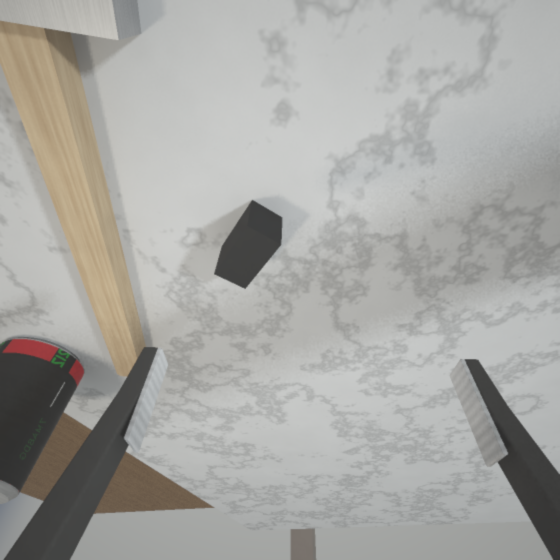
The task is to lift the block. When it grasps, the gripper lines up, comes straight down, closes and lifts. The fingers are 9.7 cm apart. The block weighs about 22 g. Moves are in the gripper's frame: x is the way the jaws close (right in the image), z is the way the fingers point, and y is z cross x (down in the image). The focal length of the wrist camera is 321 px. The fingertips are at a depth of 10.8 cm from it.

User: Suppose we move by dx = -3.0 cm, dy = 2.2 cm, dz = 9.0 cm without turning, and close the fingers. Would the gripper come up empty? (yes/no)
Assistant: no

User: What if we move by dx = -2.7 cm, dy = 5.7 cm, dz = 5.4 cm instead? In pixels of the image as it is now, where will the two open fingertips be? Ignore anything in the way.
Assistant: (168, 333) and (335, 339)

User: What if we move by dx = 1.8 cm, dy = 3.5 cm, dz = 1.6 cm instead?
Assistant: (232, 372) and (449, 381)
